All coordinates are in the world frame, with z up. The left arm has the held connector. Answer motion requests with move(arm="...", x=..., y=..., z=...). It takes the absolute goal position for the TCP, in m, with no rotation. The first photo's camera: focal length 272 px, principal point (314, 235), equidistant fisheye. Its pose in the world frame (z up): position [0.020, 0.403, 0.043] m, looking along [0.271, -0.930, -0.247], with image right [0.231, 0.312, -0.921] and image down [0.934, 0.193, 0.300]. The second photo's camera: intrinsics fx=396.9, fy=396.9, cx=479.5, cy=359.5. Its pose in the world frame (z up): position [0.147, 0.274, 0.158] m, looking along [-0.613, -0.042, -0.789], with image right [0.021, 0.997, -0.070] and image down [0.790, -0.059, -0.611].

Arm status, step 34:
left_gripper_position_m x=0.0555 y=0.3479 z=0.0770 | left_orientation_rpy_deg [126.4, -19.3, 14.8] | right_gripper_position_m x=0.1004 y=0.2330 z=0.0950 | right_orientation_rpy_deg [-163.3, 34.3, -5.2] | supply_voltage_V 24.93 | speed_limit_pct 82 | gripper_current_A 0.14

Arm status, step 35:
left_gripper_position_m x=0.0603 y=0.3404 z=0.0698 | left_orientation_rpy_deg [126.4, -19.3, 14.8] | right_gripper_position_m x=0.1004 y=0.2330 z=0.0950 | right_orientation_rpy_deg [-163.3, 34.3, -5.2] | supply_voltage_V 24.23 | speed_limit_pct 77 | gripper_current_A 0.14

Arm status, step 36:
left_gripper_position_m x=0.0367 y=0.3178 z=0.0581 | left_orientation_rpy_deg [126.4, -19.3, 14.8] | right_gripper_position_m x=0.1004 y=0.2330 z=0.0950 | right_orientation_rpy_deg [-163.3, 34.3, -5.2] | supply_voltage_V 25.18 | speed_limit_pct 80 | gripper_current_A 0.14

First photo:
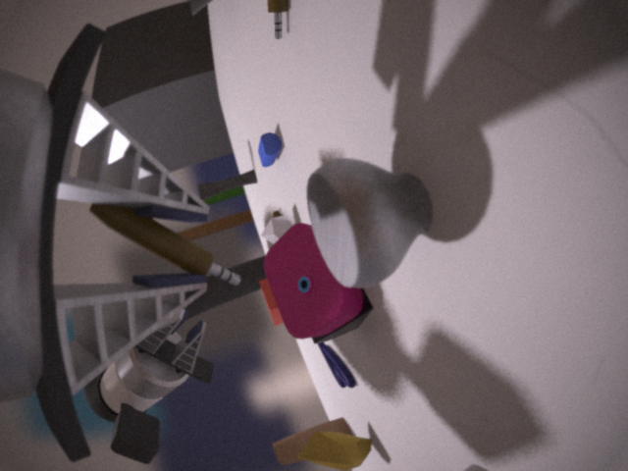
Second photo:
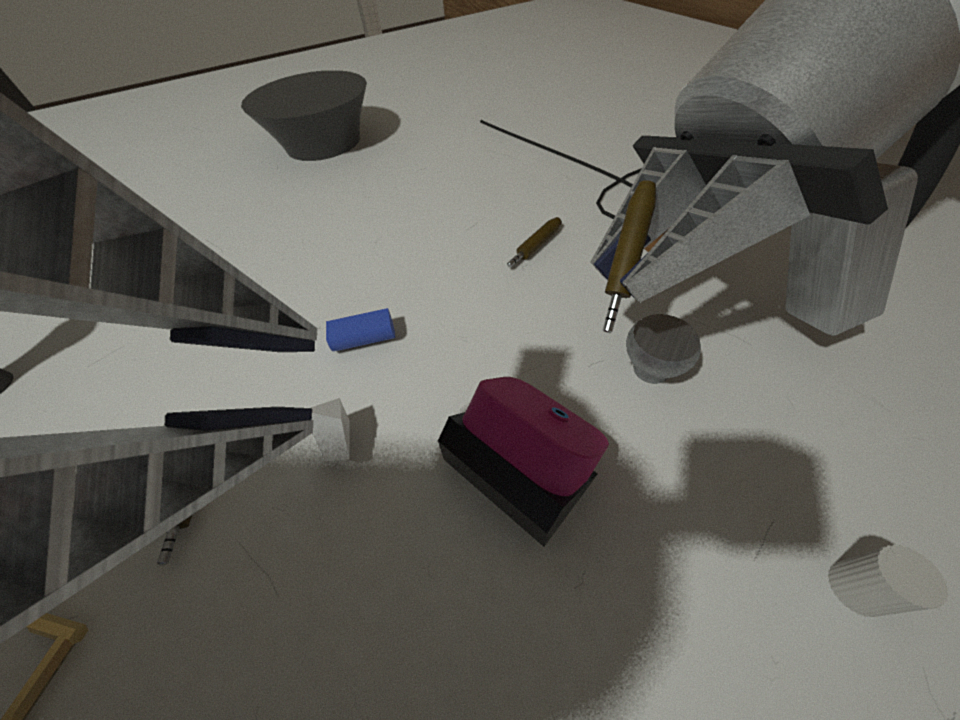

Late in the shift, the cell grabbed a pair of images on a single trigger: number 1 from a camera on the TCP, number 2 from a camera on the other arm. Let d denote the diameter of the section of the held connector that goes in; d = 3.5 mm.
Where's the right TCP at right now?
x=0.1004 y=0.2330 z=0.0950

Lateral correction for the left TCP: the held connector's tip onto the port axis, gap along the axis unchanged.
move(arm="left", x=0.0368, y=0.3171, z=0.0586)

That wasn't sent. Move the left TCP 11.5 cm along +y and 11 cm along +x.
move(arm="left", x=0.1467, y=0.4328, z=0.0581)
